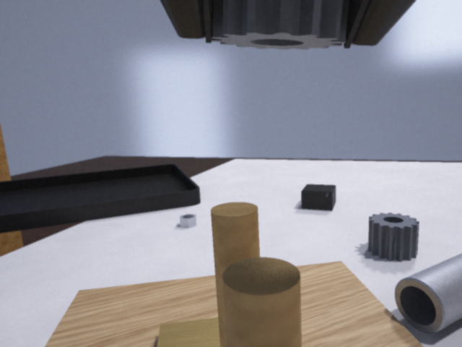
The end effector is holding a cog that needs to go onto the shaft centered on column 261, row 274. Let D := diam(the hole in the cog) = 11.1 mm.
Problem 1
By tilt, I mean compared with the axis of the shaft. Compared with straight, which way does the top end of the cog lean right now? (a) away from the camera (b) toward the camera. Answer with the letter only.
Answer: b
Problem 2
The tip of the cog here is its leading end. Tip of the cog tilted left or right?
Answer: Left
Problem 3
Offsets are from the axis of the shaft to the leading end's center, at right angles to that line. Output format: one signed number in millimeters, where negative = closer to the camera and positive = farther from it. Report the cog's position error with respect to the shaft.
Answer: 31.7
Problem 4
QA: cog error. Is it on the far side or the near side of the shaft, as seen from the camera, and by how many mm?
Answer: Far side, 31.7 mm
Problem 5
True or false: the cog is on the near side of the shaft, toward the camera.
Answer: False
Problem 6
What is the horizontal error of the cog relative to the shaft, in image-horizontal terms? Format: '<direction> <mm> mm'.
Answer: right 3.9 mm
